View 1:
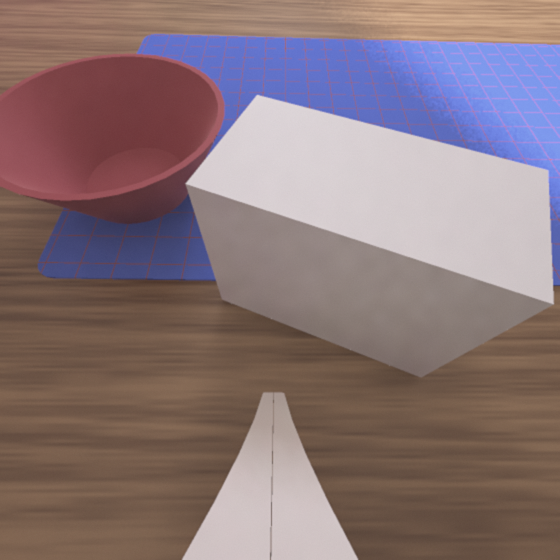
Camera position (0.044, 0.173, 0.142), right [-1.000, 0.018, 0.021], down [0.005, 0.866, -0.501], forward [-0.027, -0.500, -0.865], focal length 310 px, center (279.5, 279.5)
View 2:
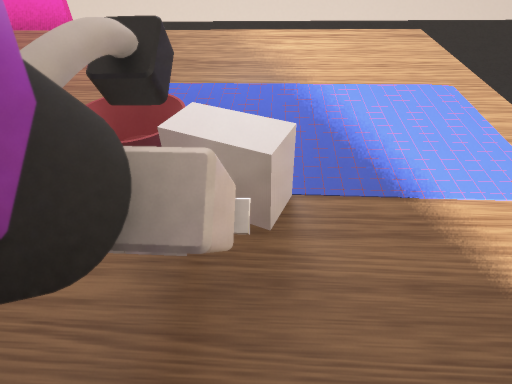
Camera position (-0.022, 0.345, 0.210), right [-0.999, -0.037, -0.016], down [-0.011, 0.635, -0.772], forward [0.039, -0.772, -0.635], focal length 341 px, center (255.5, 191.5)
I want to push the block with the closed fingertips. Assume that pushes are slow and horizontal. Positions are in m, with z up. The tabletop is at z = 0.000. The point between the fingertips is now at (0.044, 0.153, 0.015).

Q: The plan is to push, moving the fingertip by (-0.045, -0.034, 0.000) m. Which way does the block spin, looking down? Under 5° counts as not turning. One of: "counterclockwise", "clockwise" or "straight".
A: counterclockwise

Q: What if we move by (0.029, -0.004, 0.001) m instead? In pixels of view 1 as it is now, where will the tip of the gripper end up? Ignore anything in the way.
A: (197, 391)
